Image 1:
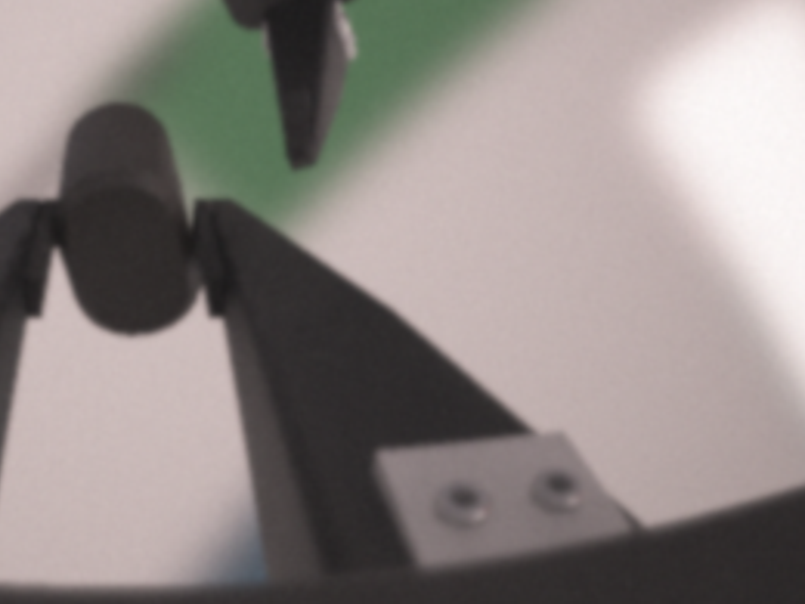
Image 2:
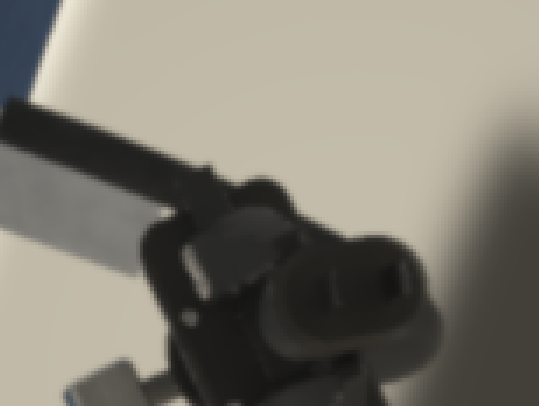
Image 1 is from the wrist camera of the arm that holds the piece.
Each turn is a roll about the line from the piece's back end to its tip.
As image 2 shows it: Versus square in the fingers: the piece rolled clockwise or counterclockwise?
Clockwise
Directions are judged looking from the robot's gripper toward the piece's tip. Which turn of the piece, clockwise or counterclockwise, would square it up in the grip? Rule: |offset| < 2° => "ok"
Clockwise
